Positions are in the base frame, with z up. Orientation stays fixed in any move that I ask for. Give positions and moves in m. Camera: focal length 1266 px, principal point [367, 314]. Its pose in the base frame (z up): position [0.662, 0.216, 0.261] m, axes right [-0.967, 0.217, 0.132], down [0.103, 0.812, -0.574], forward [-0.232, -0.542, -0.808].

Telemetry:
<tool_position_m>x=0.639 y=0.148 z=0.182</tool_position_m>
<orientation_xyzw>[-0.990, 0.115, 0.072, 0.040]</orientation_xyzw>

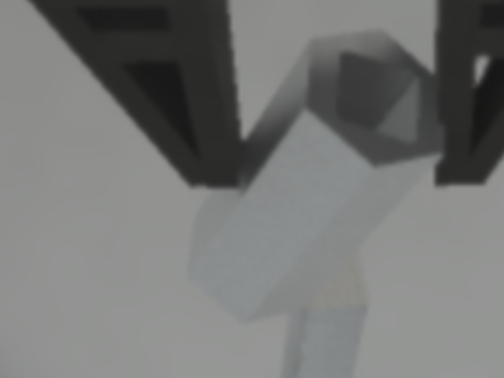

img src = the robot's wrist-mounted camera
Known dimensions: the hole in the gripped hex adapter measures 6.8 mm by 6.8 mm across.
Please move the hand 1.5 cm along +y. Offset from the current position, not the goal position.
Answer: x=0.000 y=0.015 z=0.000
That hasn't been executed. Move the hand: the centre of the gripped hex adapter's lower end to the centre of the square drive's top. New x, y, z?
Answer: x=0.630 y=0.148 z=0.178
